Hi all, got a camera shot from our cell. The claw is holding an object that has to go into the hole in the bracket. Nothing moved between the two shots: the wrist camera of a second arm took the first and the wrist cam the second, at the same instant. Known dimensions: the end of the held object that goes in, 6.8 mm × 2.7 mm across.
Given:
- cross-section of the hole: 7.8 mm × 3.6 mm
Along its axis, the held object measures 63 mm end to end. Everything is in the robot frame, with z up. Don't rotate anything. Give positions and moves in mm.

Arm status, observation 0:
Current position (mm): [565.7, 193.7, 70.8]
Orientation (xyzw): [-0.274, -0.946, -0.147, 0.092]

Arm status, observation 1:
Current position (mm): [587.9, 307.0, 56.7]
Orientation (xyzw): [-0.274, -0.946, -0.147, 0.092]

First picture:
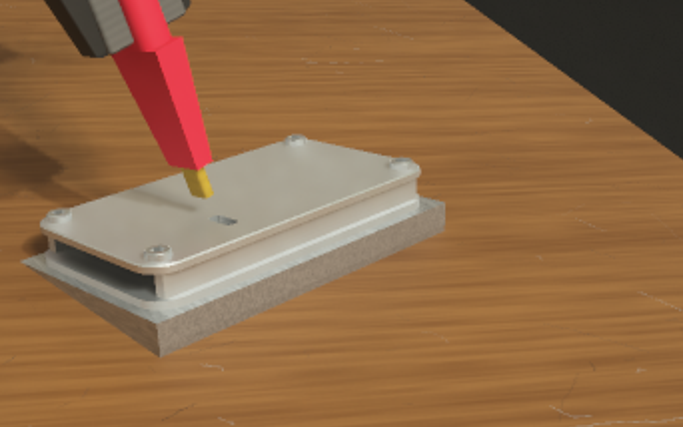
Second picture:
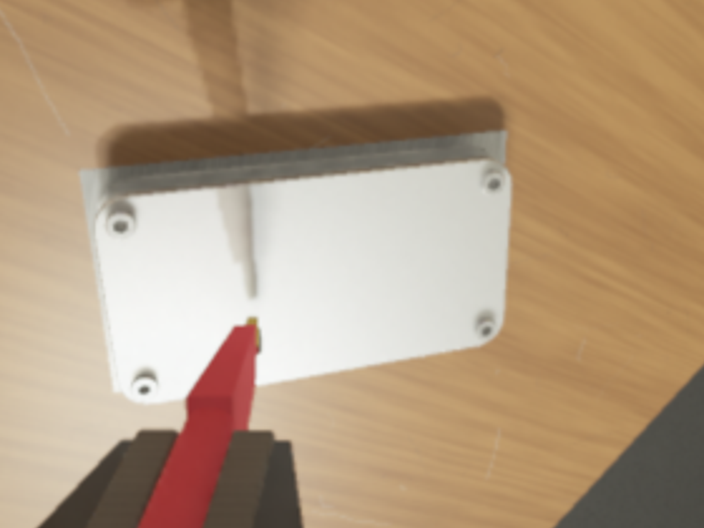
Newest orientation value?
[-0.274, -0.946, -0.147, 0.092]
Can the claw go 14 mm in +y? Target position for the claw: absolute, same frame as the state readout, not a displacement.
[587.9, 321.0, 56.7]
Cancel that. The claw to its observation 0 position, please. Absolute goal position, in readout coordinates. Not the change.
[565.7, 193.7, 70.8]
